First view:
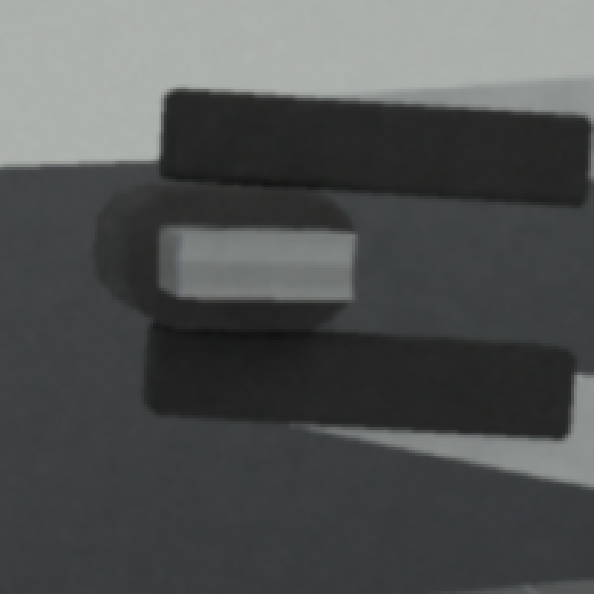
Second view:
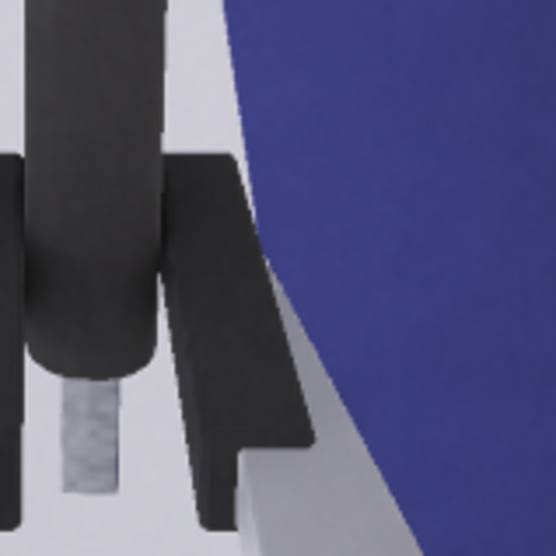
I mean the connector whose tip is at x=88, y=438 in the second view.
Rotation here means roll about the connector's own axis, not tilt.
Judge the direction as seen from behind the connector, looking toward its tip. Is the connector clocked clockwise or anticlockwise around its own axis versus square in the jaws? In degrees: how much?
Clockwise, 3°
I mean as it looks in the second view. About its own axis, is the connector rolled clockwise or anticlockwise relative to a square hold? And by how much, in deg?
Clockwise, 3°
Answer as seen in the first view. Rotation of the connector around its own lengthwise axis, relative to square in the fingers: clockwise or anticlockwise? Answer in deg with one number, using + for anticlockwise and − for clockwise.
3
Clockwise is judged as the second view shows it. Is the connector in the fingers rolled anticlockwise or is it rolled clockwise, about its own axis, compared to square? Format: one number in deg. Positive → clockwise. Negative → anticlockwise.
3
